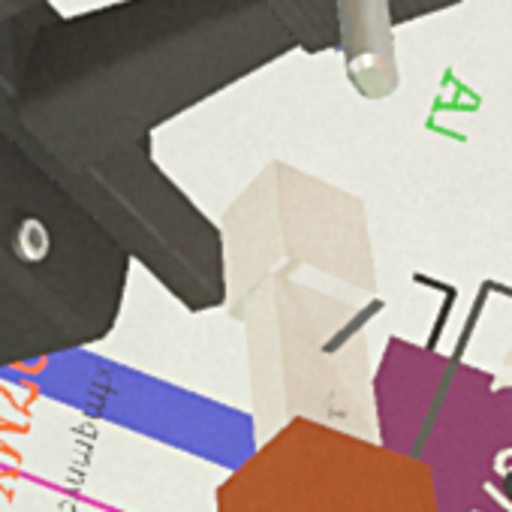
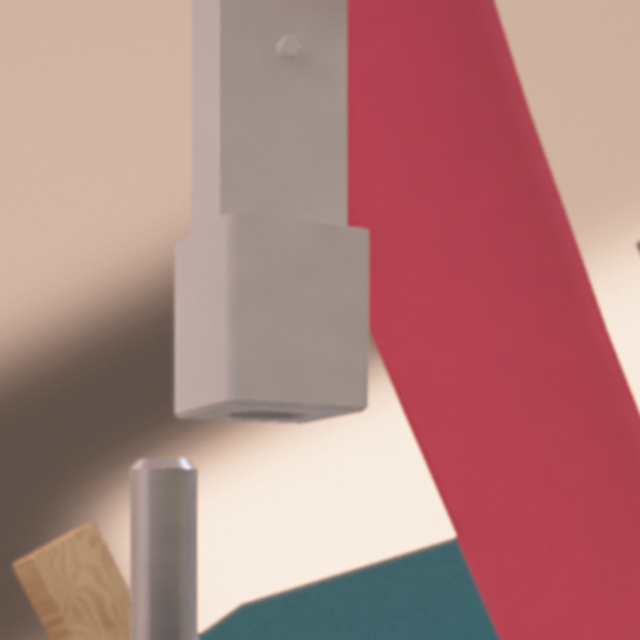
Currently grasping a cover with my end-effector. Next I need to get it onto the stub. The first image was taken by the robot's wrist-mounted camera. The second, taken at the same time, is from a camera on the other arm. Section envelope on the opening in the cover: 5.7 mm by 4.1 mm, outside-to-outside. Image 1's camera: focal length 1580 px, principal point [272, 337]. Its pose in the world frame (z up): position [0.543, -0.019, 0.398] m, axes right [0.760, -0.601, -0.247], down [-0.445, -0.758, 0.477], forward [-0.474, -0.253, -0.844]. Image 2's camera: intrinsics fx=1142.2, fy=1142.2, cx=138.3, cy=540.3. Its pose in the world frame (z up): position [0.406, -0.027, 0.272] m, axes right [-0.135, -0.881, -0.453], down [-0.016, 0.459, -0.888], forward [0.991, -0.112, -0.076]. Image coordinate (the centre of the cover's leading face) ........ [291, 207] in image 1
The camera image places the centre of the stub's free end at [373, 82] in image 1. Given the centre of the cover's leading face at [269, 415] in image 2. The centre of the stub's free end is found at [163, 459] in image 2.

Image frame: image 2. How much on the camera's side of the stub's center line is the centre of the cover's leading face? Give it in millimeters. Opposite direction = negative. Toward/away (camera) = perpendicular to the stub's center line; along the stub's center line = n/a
12
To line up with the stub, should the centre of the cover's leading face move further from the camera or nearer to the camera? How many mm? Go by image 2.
further, 12 mm
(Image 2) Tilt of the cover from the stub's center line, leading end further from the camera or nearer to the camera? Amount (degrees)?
nearer, 1.2°
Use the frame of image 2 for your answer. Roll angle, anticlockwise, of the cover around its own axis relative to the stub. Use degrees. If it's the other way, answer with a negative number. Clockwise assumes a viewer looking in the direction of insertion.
23.3
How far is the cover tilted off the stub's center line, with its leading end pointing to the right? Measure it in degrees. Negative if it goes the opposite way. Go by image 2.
-0.2
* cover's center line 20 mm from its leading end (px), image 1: [311, 378]
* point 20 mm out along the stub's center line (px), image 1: [397, 252]
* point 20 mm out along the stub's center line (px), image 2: [162, 204]
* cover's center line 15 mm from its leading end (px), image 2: [269, 193]
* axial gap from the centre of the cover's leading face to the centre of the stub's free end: 2 mm
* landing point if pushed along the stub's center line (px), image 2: [269, 449]
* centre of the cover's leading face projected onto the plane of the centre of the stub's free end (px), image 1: [290, 190]
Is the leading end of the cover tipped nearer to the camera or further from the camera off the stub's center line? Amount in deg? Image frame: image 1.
further, 0.3°
